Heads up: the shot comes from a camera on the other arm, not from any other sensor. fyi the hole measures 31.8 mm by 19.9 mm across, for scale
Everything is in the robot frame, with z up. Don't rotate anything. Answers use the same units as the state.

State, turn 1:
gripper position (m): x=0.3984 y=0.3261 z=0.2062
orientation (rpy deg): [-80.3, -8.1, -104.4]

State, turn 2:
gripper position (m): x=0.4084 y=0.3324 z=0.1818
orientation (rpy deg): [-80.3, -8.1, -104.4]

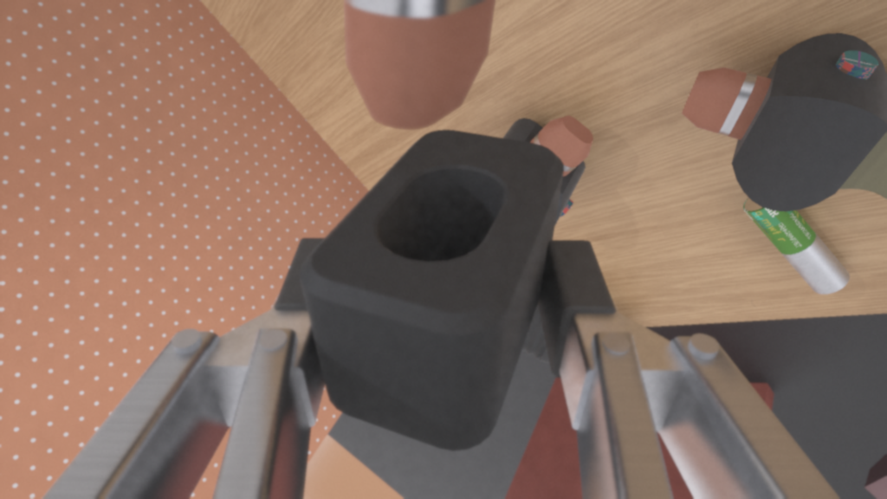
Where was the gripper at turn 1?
x=0.3984 y=0.3261 z=0.2062
